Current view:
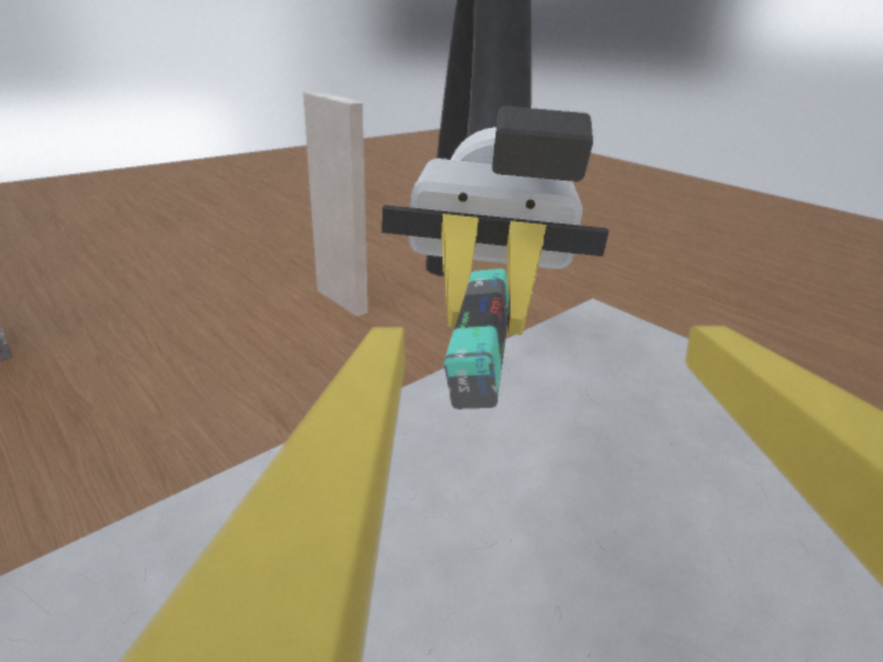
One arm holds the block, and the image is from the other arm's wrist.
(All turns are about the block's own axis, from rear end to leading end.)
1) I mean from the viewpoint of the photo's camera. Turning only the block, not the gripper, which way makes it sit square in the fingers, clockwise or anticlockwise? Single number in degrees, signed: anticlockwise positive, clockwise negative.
-14
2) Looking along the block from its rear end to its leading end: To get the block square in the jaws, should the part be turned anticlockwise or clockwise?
Anticlockwise
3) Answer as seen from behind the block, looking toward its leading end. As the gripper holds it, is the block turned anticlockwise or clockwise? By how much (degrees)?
Clockwise, 14°
